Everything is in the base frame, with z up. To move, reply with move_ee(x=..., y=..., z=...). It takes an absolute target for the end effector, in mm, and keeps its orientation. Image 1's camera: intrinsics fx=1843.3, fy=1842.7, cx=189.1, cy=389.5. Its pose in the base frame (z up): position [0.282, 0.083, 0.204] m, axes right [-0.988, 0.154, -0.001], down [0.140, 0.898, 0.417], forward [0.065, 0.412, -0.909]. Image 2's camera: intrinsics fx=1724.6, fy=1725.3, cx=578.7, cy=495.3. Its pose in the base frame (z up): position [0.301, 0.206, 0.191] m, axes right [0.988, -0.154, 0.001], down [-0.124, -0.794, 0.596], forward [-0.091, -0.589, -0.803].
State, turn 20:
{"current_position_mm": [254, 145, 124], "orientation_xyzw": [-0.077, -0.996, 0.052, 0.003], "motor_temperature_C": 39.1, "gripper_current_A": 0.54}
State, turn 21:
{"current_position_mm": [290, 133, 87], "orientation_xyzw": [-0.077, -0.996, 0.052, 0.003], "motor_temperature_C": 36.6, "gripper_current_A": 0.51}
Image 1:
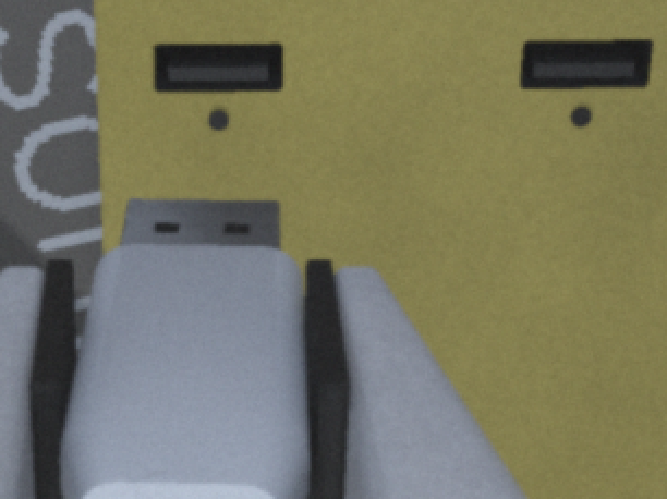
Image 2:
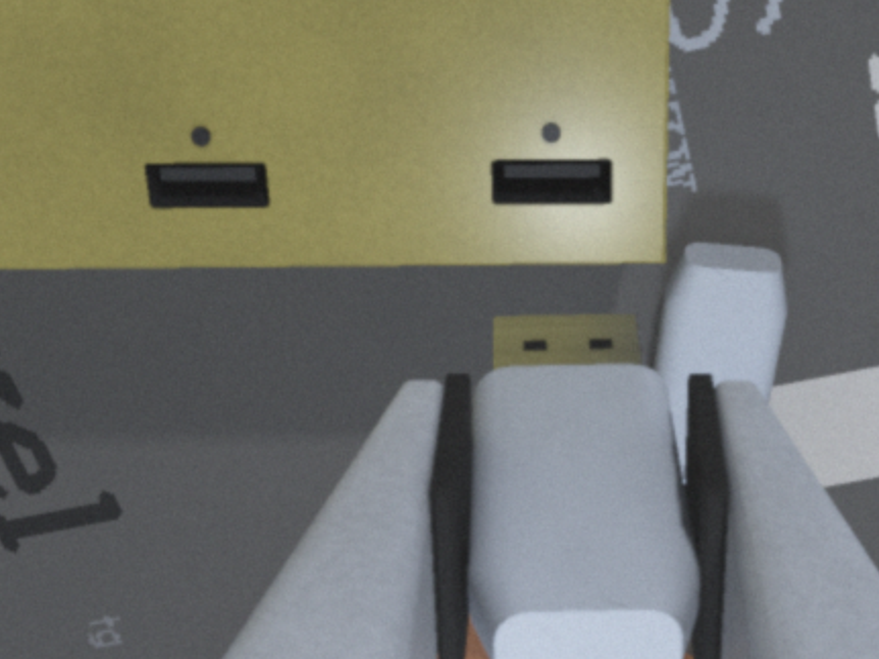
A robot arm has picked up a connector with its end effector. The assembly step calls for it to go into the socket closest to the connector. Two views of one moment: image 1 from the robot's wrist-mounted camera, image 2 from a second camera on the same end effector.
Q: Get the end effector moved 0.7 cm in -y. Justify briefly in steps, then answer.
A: Now at [290, 133, 87]
Move by [0, -7, 0]
x: 290 + 0 = 290
y: 133 - 7 = 126
z: 87 + 0 = 87
=> move_ee(x=290, y=126, z=87)
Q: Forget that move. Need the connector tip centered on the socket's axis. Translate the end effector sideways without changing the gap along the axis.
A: move_ee(x=288, y=134, z=87)
